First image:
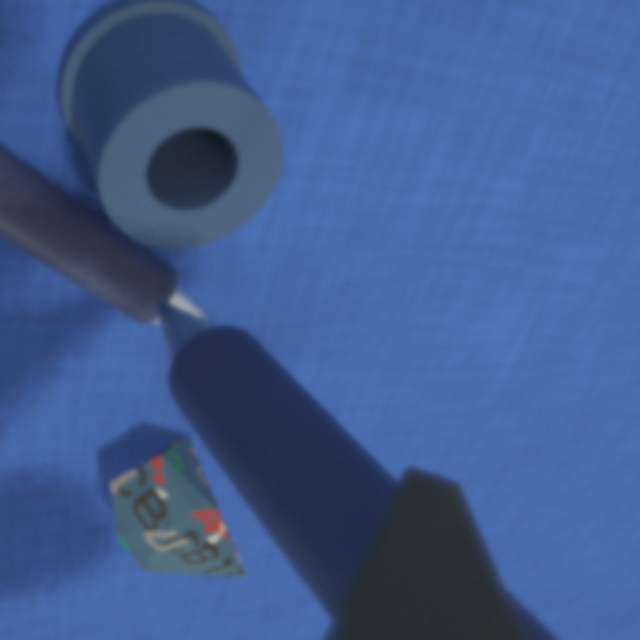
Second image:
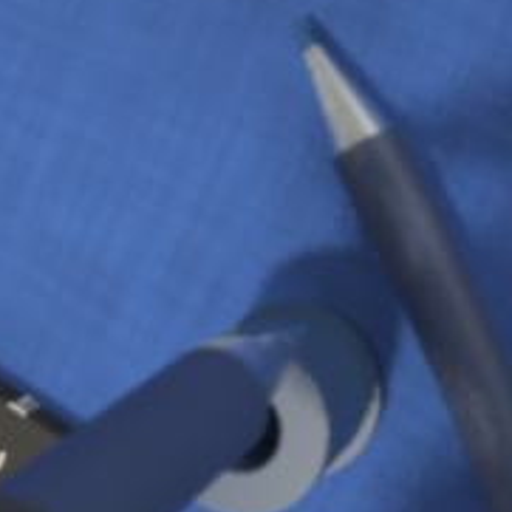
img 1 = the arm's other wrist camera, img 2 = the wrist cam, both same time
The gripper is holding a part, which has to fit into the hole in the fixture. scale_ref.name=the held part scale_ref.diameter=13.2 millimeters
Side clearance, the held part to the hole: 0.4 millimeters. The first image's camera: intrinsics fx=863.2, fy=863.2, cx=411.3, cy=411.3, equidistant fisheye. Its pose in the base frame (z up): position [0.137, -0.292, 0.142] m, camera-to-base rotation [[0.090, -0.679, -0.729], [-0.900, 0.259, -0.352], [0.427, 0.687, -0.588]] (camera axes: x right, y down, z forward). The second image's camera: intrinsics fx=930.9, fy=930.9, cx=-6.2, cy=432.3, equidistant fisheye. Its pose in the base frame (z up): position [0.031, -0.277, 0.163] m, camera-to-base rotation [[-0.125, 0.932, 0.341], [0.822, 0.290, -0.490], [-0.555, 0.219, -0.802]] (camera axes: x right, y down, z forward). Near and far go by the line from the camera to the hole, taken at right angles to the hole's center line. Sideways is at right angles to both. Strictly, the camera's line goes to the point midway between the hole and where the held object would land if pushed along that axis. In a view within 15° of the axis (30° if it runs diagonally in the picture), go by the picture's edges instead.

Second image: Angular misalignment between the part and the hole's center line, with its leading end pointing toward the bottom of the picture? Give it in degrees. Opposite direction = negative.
-6
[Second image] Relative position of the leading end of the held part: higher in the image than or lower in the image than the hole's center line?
higher
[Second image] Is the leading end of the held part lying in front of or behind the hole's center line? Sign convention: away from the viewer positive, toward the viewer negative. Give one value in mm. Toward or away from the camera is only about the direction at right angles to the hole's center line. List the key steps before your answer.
The second image: leading end at x=303, y=329, hole at x=237, y=428
The first image: leading end at x=160, y=303, hole at x=192, y=169
Let g be the gap along the axis, d the offset away from the second image's camera, and s the offset downward in the second image
s ≈ -7.4 mm
In the second image it looks -14.8 mm out along the axis: 0.39 g + 0.92 d + 0.06 s = -14.8
In the first image it looks 15.6 mm out along the axis: 0.54 g - 0.36 d - 0.76 s = 15.6
Solving: g = 6.3 mm, d = -18.3 mm
=> -18.3
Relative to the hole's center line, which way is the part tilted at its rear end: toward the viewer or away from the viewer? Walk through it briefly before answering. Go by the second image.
Leading end at x=303, y=329
50 mm back along its center line: x=83, y=507
If it were straight, that would be at x=150, y=399
The difference has a component of 122.2 px away from the viewer
At about 9.61 px/mm, that's 122.2 / 9.61 = 12.7 mm
Its rear end leans asin(12.7 / 50) = 15° that way, so its leading end points toward the viewer
=> away
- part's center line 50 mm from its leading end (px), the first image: x=305, y=478
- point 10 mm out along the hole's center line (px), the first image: x=210, y=205
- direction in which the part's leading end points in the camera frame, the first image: [-0.53, -0.46, 0.71]
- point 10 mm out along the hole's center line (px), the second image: x=213, y=444
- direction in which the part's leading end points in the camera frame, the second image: [0.65, -0.42, 0.63]
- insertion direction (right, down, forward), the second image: [0.56, -0.22, 0.80]
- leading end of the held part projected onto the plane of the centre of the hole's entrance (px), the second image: x=314, y=323
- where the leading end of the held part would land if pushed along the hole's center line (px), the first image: x=151, y=279
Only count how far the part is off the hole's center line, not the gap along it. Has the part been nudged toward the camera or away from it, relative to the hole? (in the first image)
Away from it
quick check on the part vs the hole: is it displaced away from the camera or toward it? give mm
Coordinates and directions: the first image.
away from the camera, 15.7 mm
